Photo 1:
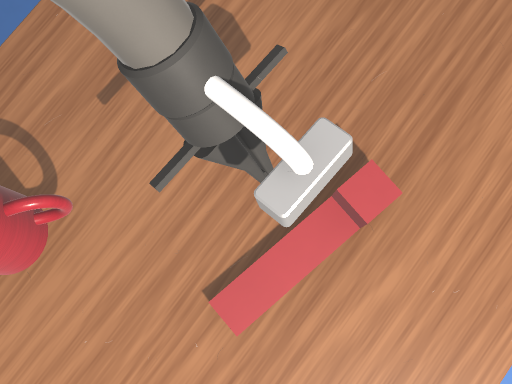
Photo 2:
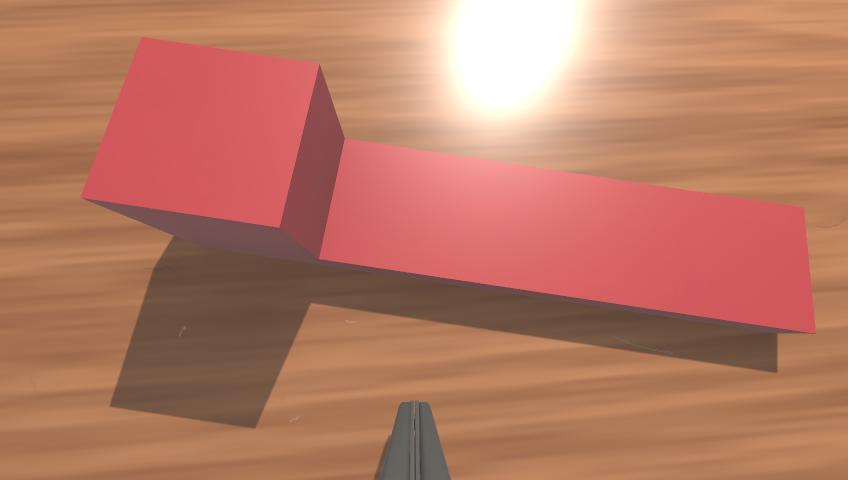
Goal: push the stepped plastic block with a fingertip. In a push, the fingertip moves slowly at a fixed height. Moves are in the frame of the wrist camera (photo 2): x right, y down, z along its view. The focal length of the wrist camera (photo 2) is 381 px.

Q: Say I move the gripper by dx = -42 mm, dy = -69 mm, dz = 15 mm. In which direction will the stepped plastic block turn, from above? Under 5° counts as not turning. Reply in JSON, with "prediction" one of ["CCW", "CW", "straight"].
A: {"prediction": "CW"}

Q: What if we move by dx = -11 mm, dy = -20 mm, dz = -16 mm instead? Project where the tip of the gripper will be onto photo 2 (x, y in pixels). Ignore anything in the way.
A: (360, 347)
